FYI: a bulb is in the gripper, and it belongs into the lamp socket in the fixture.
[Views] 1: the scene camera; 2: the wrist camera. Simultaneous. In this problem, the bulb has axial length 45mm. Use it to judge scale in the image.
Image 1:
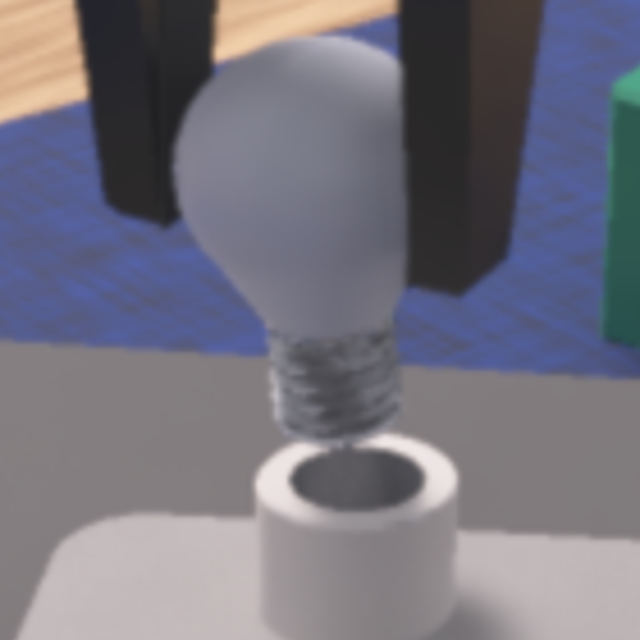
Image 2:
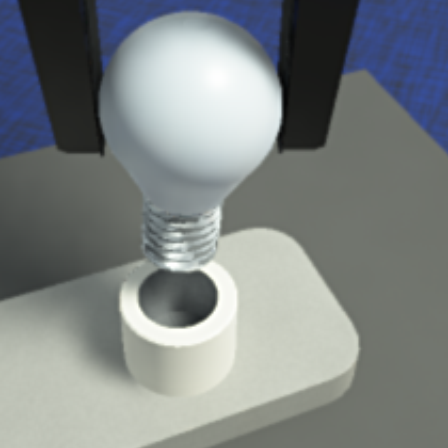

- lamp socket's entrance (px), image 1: [358, 478]
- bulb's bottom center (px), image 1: [340, 418]
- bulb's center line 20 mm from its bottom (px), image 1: [324, 260]
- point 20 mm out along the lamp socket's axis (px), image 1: [360, 322]
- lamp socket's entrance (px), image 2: [178, 295]
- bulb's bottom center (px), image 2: [179, 246]
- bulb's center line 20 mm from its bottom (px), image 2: [186, 160]
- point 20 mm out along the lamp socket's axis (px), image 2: [175, 219]
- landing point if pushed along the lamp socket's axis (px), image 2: [180, 281]
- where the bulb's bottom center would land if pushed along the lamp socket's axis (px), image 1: [339, 491]

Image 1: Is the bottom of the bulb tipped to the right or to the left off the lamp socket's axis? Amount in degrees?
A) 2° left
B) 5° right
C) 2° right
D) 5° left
B

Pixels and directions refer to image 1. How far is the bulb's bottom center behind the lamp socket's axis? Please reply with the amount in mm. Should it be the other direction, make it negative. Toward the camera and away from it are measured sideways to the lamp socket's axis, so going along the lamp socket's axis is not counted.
-2.9

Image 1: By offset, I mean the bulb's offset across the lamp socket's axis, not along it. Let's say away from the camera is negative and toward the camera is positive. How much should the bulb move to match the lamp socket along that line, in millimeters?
-2.9 mm

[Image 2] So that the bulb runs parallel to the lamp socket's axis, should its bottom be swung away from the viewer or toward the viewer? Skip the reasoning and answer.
away

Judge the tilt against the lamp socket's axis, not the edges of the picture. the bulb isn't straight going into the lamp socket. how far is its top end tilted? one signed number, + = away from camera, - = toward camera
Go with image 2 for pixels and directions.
+3°
